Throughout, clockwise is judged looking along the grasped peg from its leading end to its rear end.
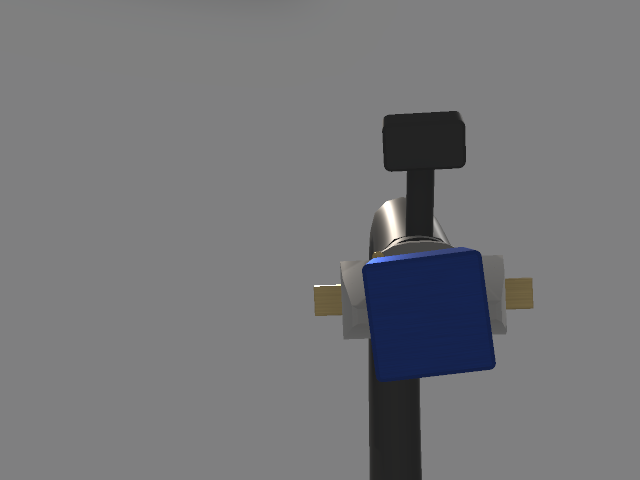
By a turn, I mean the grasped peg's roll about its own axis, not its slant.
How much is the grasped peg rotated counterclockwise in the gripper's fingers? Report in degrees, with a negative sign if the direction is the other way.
5
